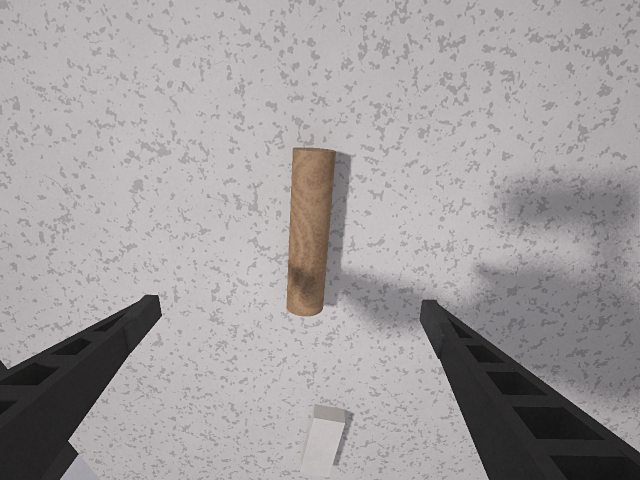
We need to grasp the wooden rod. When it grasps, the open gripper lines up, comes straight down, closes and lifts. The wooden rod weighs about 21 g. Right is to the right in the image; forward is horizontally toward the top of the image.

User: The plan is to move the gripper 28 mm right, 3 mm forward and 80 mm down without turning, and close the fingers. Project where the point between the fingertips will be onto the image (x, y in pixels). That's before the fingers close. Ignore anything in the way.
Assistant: (353, 229)

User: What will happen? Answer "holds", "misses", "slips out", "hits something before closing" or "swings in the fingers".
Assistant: holds
